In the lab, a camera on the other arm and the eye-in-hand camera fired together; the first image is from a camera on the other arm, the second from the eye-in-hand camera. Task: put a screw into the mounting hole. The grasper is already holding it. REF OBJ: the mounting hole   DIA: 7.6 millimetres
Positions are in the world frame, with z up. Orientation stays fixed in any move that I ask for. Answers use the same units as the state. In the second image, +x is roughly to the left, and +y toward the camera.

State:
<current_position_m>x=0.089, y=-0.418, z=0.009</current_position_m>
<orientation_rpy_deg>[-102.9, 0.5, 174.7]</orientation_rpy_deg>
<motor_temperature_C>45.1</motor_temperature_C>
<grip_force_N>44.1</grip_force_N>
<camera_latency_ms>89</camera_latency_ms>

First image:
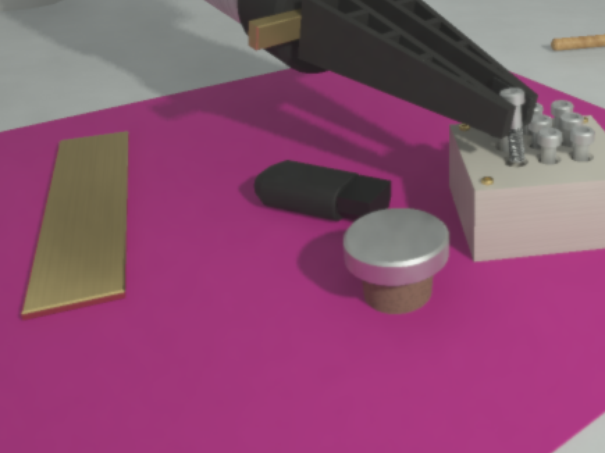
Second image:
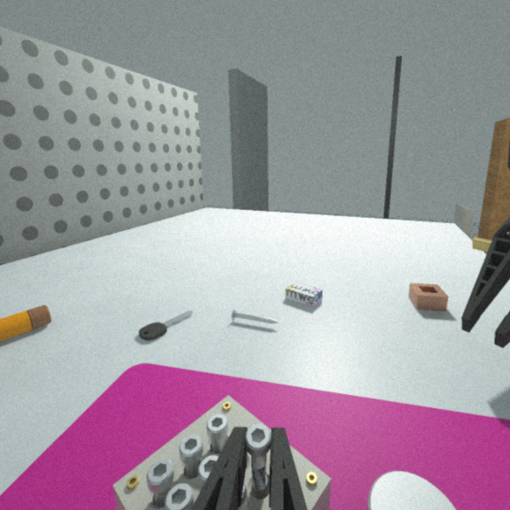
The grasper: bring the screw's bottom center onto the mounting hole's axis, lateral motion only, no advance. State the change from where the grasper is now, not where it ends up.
x=0.000, y=0.001, z=0.000

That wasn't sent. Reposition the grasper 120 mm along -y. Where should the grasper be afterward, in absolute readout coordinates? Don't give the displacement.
x=0.089, y=-0.538, z=0.009
